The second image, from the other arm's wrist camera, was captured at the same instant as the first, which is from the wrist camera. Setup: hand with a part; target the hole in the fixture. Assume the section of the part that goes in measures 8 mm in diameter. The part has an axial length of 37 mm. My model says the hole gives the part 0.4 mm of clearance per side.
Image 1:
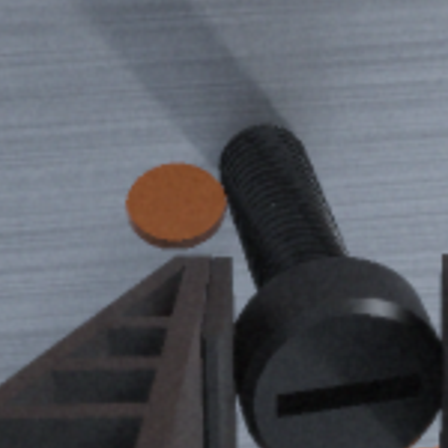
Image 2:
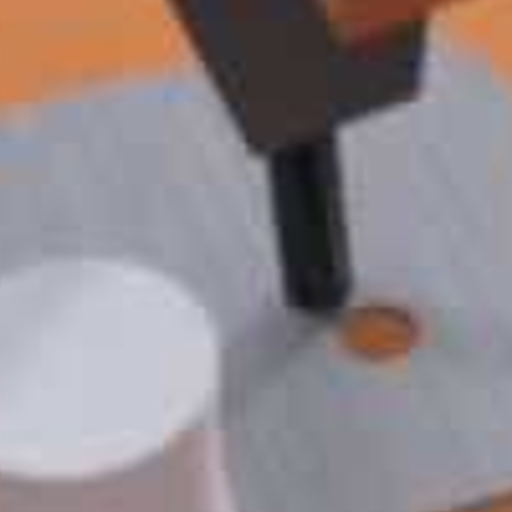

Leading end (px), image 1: [261, 162]
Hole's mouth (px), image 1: [176, 206]
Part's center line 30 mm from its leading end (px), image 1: [328, 342]
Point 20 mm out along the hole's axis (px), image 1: [181, 330]
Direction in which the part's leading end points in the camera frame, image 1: [-0.26, -0.43, 0.86]
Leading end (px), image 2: [318, 292]
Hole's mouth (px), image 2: [378, 333]
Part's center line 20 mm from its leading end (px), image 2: [300, 144]
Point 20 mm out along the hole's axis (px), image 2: [374, 196]
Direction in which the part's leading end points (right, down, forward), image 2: [0.07, 0.74, 0.67]
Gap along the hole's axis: 0.5 mm
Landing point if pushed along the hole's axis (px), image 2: [318, 295]
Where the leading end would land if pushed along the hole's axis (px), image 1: [261, 159]
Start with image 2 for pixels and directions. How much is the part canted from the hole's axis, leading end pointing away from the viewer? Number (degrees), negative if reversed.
-6
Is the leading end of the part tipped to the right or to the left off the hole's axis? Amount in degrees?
Right, 3°
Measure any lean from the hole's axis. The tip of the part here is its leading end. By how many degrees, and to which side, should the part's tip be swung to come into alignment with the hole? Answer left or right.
3 degrees, left
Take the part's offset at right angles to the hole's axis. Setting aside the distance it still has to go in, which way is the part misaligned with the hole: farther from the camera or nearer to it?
Farther
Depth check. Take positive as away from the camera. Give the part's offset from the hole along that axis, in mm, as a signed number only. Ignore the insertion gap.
+6.0
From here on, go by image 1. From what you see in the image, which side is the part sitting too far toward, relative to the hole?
The right
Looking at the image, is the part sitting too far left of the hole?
No
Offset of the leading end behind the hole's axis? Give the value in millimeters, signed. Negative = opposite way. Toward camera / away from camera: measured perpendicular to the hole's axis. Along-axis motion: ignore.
-4.0
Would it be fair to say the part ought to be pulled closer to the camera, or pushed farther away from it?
pushed
